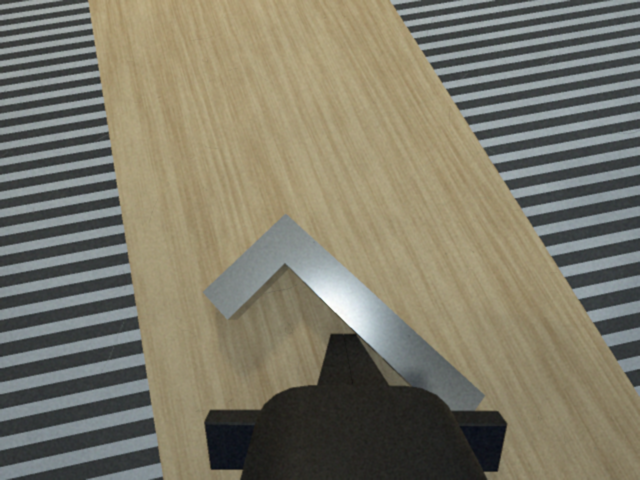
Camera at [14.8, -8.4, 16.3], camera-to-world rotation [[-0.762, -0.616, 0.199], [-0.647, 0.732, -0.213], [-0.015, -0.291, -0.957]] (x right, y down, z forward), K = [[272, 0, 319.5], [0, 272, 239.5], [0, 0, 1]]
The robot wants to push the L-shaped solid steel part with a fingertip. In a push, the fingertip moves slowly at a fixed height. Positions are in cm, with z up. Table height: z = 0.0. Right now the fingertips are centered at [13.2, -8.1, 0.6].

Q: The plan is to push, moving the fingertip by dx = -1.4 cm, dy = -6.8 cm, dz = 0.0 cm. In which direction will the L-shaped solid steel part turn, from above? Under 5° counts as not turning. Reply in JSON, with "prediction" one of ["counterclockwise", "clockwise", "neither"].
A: {"prediction": "counterclockwise"}
